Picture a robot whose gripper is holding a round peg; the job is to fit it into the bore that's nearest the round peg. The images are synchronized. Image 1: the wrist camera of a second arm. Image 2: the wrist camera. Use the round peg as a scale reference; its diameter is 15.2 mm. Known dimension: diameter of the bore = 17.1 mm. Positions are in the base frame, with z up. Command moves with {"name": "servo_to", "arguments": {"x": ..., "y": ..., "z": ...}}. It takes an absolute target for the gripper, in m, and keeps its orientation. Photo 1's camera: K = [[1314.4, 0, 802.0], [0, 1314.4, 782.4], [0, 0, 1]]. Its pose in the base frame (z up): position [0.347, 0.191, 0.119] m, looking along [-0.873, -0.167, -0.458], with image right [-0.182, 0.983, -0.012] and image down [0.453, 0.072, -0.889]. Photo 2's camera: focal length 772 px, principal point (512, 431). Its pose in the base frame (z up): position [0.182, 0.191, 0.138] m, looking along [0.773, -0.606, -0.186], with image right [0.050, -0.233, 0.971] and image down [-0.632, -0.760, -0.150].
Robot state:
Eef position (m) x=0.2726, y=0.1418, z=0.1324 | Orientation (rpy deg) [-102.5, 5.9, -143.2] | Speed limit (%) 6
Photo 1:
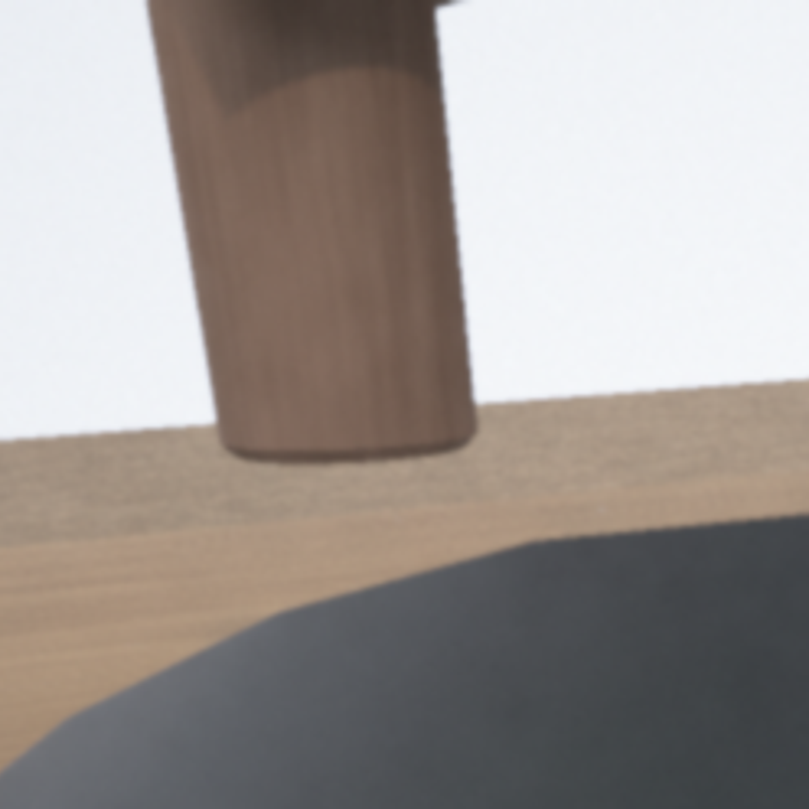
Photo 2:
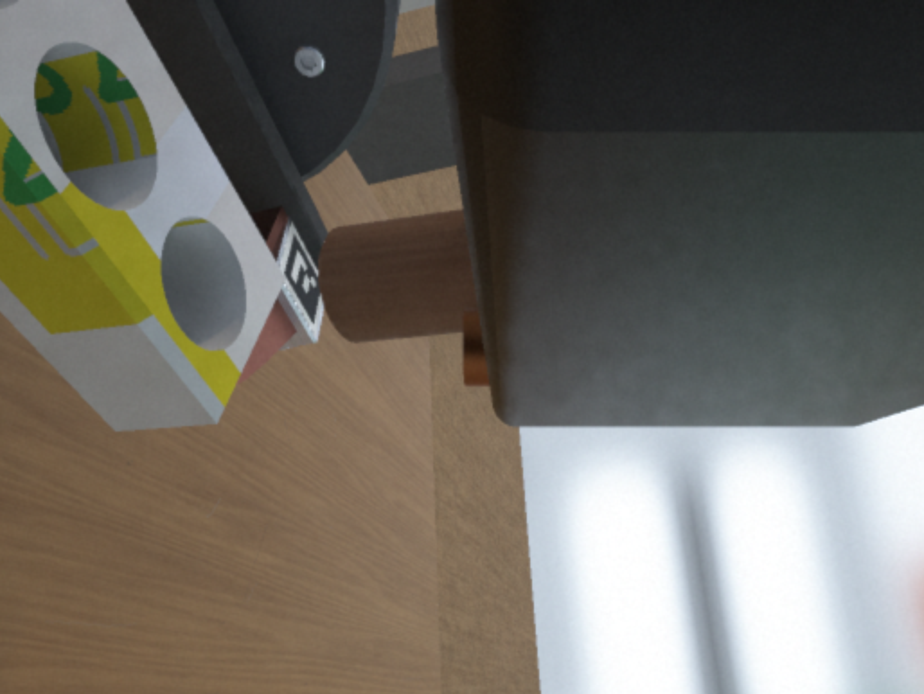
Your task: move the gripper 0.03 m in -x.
{"name": "servo_to", "arguments": {"x": 0.2426, "y": 0.1418, "z": 0.1324}}

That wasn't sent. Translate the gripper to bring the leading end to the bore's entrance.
{"name": "servo_to", "arguments": {"x": 0.2694, "y": 0.1472, "z": 0.1164}}
